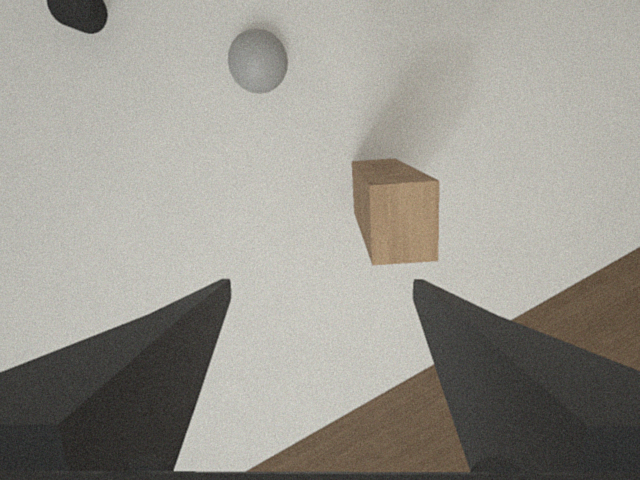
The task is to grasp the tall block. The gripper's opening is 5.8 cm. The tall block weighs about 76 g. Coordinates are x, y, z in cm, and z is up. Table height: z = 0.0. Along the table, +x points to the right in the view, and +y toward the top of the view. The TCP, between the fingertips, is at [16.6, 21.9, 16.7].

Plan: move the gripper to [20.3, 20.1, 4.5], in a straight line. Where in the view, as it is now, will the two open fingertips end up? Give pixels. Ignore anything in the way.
[334, 235] and [426, 235]

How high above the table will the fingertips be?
4.5 cm

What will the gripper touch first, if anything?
The tall block

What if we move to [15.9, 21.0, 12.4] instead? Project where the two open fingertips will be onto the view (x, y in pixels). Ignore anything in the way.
[238, 266] and [373, 266]

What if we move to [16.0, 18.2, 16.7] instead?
[221, 386] and [389, 386]

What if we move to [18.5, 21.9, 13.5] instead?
[295, 255] and [441, 255]

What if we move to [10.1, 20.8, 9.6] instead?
[133, 250] and [249, 250]

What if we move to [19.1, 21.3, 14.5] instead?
[310, 278] and [464, 278]

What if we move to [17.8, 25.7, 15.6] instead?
[269, 165] and [450, 165]

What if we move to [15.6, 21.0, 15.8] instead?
[209, 302] and [376, 302]

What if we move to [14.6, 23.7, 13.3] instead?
[196, 209] and [345, 209]
